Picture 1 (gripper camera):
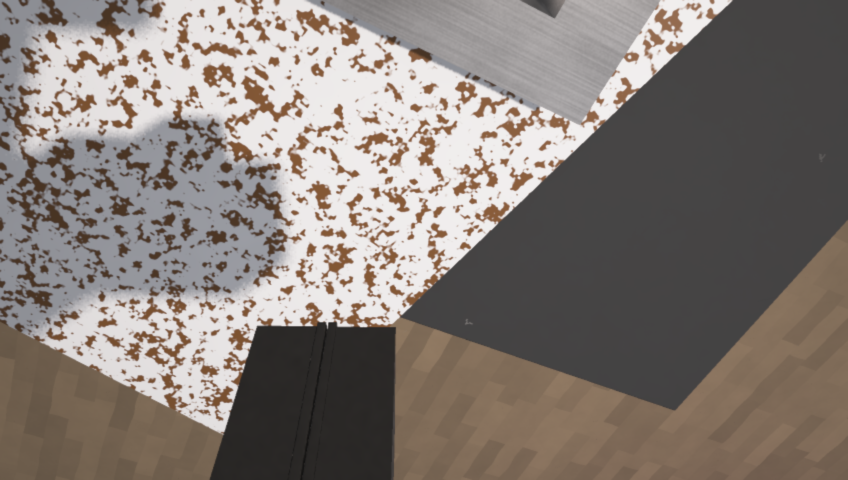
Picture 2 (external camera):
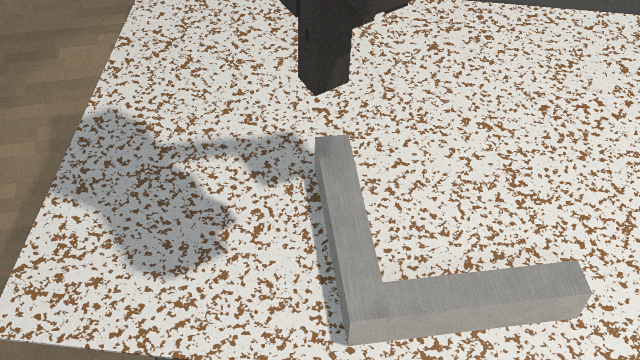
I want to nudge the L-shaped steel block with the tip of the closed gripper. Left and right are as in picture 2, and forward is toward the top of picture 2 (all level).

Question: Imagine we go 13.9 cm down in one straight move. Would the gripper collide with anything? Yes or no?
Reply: No
